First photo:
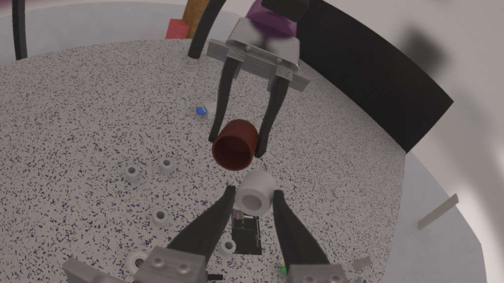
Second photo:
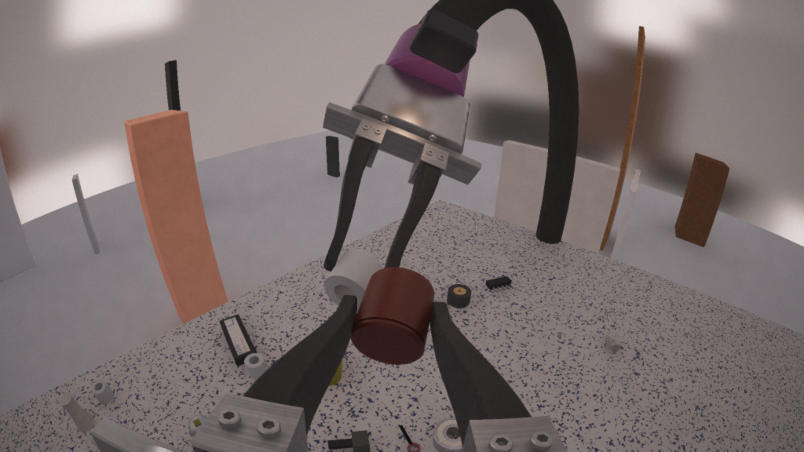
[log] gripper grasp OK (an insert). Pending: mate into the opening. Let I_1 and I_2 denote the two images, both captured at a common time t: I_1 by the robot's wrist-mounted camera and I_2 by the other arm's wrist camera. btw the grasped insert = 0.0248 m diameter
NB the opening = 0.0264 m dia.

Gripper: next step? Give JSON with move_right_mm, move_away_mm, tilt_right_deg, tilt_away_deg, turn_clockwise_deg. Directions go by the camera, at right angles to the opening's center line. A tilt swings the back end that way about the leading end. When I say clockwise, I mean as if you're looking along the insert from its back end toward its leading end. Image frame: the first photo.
{"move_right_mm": -25.5, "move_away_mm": -16.9, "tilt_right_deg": 7, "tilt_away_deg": 0, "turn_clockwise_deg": 0}
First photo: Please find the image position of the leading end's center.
(259, 184)
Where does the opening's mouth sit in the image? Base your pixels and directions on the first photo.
(231, 153)
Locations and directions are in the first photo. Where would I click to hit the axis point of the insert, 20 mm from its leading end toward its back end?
(252, 202)
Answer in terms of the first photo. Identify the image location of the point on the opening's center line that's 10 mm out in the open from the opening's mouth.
(228, 160)
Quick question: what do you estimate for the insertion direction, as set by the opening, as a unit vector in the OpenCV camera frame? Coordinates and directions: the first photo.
[0.15, -0.43, 0.89]
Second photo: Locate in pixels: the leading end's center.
(346, 294)
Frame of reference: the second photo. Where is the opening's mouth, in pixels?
(401, 291)
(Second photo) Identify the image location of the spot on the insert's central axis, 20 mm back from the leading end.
(362, 267)
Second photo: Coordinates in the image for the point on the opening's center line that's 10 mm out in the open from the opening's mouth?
(405, 275)
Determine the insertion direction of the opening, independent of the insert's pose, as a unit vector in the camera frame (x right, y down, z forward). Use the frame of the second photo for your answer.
[-0.20, 0.61, -0.77]
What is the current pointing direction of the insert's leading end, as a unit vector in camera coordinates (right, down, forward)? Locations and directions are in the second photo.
[-0.32, 0.57, -0.76]
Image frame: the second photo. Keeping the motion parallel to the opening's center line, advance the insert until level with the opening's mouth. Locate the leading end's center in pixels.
(344, 298)
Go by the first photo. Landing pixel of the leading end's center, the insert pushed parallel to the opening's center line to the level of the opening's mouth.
(260, 182)
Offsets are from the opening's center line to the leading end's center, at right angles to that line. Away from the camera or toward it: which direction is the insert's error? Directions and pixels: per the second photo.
Away from the camera.
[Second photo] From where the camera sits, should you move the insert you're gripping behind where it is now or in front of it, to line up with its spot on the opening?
In front
